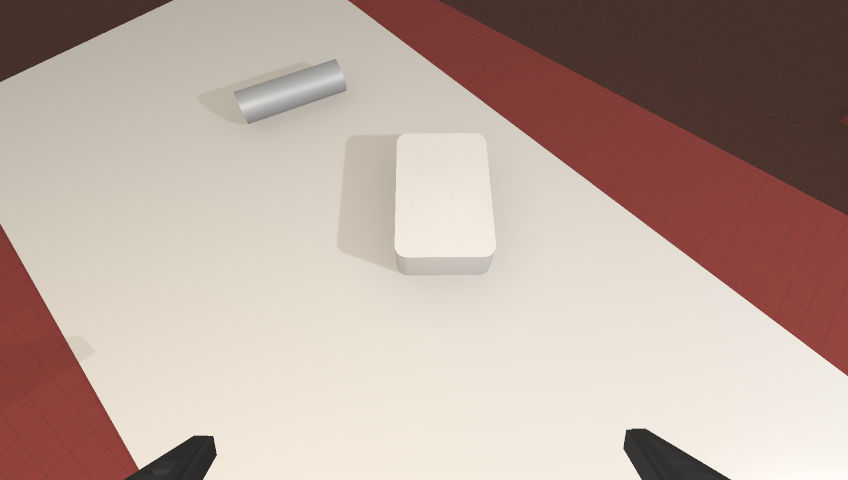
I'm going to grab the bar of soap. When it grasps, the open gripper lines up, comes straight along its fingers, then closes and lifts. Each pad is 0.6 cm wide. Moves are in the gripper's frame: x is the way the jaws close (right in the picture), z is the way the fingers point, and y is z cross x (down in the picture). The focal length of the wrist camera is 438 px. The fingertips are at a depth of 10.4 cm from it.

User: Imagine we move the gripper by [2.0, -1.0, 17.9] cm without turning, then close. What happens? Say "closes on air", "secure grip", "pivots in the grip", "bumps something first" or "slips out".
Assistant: secure grip
